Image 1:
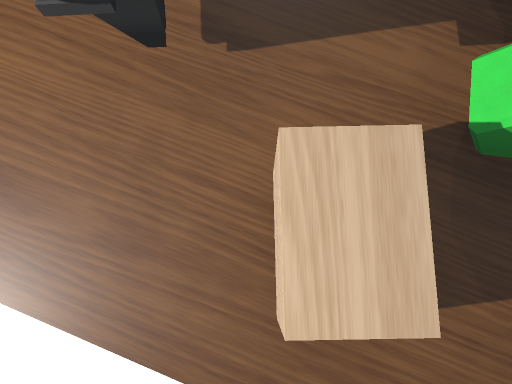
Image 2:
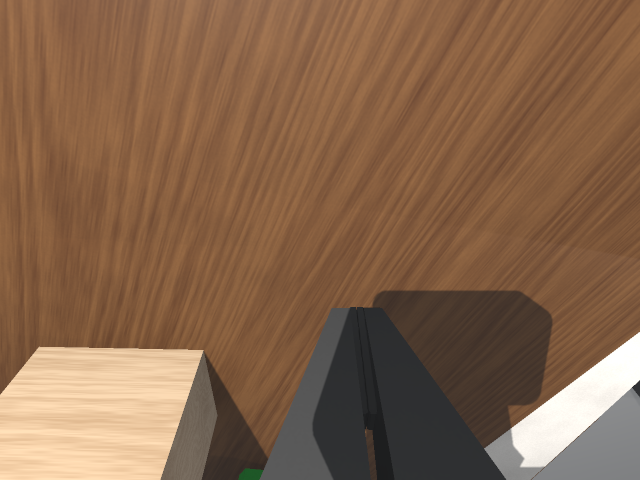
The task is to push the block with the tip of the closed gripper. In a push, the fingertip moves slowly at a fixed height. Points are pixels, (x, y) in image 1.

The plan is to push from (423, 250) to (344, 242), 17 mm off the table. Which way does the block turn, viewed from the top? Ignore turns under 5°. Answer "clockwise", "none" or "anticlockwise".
none
